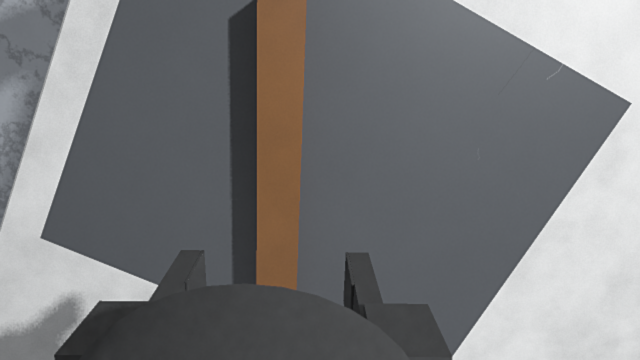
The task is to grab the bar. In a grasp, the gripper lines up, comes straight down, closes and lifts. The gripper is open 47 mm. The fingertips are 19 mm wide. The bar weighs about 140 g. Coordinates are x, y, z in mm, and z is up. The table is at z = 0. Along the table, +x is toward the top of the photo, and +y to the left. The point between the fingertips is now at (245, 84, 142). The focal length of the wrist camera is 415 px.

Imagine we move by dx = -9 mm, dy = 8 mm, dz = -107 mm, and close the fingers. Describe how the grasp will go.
The fingers miss it, and close on air.

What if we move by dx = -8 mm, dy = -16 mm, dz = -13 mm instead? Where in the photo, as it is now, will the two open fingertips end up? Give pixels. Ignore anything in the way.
(260, 276) and (384, 277)

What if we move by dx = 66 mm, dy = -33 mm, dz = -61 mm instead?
(303, 67) and (410, 70)

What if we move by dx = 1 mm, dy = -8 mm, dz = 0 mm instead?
(229, 272) and (367, 274)
